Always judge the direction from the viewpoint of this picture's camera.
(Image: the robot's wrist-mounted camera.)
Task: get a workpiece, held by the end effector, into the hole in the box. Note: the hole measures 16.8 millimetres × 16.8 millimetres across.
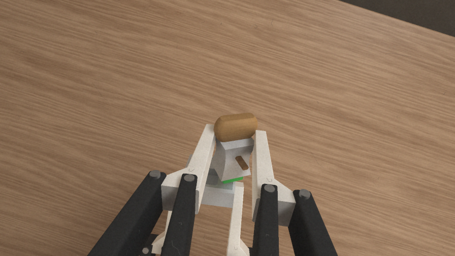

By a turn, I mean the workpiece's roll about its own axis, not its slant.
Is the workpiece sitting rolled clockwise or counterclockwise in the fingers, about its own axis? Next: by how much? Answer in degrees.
Counterclockwise, 28°
